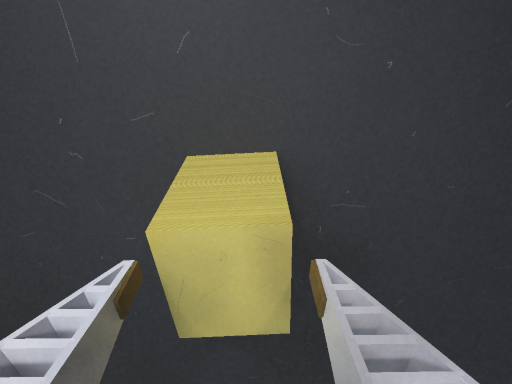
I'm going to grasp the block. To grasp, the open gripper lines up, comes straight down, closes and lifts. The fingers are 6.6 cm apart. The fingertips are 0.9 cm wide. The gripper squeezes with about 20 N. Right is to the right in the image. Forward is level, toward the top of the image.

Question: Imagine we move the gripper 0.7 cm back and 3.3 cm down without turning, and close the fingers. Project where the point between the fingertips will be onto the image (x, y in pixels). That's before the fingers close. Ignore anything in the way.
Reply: (232, 230)

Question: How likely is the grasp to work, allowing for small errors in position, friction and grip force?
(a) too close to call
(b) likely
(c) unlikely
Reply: b

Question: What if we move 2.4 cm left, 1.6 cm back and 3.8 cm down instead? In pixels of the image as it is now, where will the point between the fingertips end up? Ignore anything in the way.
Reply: (188, 239)

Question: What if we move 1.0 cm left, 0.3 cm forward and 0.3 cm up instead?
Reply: (198, 267)

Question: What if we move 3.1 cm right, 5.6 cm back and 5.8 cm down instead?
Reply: (282, 264)

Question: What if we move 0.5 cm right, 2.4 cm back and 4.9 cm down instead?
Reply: (243, 235)
